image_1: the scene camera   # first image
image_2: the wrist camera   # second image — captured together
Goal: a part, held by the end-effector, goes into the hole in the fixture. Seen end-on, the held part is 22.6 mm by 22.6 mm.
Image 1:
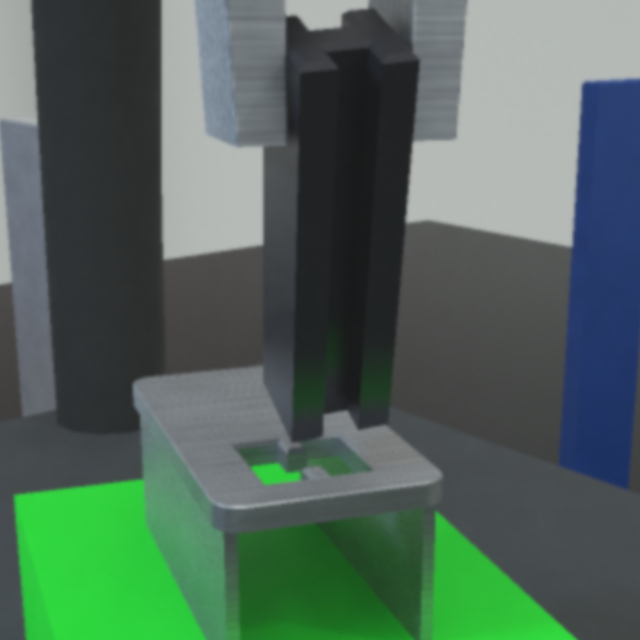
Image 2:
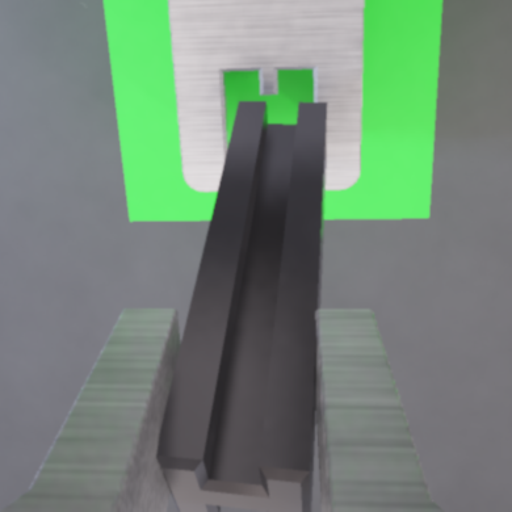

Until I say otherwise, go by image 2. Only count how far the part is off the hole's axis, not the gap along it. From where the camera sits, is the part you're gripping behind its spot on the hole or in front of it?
Behind

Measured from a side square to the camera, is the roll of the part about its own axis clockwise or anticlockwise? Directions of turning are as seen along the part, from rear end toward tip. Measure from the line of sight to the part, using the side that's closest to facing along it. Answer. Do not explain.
Anticlockwise

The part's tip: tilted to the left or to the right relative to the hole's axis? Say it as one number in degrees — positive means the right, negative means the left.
+3

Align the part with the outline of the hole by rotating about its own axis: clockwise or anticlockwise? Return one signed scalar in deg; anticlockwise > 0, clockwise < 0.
0

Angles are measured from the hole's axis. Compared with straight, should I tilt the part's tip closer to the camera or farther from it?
Farther from the camera.

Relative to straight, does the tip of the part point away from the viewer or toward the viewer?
toward
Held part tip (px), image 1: (324, 406)
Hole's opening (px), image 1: (304, 456)
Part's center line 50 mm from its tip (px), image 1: (332, 216)
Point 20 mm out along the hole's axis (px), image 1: (303, 373)
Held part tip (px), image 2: (284, 132)
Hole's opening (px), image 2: (269, 114)
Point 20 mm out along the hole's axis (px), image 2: (267, 137)
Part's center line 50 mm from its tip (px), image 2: (264, 290)
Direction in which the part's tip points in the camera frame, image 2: [0.13, -0.64, 0.76]
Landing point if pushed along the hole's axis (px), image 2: (284, 119)
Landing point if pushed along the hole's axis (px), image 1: (324, 456)

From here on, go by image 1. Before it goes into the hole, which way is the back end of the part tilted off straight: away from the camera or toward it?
The back end is tilted 22° toward the camera.

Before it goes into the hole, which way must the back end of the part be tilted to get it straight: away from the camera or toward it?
The back end must be tilted 22° away from the camera.
